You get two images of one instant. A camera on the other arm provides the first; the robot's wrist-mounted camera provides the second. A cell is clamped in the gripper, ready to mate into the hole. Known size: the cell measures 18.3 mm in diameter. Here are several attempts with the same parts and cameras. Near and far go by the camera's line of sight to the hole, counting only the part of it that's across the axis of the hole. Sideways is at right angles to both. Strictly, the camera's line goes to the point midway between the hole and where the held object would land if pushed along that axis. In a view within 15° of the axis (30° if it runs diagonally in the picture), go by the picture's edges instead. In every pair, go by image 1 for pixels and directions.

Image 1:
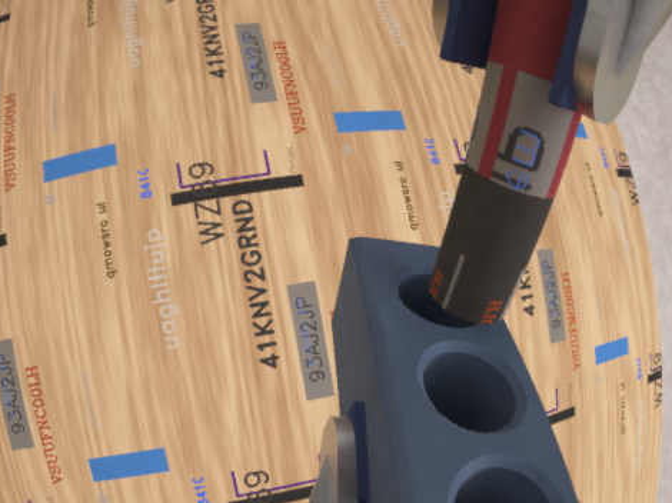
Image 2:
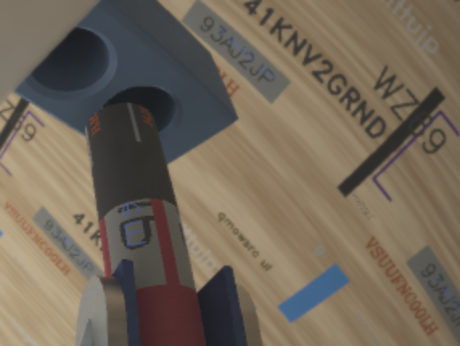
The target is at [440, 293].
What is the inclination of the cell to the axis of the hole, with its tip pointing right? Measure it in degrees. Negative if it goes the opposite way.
1
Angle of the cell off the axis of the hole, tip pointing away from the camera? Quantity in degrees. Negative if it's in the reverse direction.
0
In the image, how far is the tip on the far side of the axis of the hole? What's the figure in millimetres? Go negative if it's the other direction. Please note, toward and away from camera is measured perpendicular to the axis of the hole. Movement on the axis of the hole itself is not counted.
-1
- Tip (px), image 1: [467, 297]
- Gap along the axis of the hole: 3 mm

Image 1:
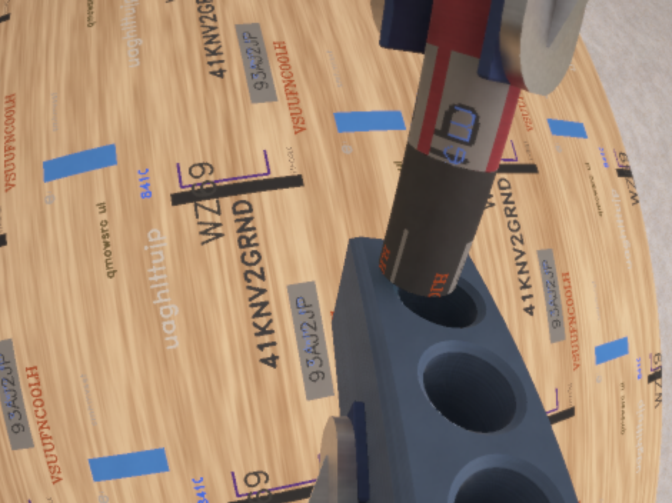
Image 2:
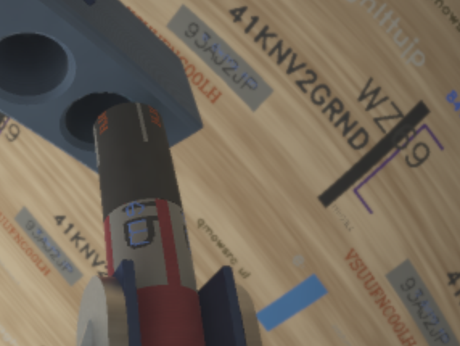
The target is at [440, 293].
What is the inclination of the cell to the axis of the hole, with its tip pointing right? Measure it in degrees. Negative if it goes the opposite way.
0
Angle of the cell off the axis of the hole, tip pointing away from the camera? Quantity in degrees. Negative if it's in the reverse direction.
0
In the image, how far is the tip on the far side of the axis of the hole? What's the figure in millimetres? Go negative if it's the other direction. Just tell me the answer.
1
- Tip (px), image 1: [417, 272]
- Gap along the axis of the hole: 2 mm

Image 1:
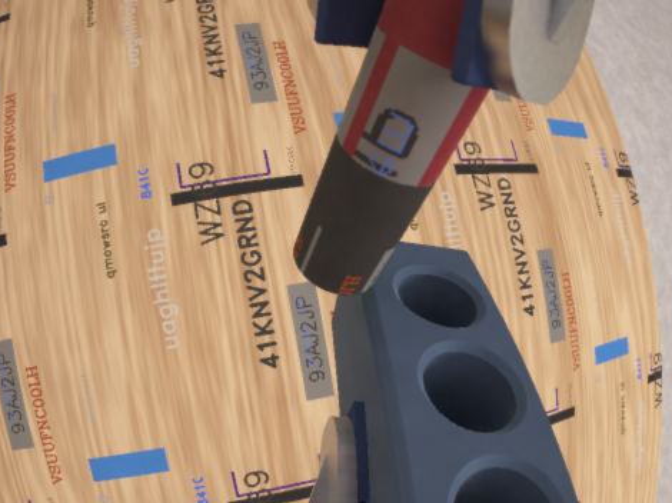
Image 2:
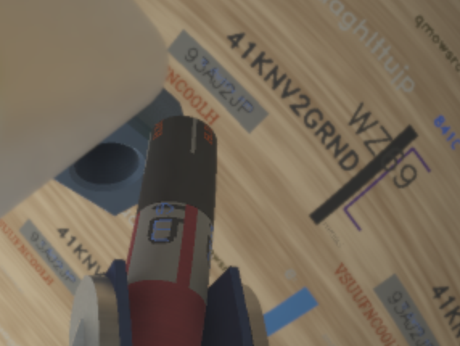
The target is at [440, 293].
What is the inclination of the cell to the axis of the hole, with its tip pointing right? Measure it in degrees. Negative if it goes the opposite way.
-13
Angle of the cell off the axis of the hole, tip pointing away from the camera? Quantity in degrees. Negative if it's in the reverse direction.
11
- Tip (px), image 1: [335, 261]
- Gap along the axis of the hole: 4 mm
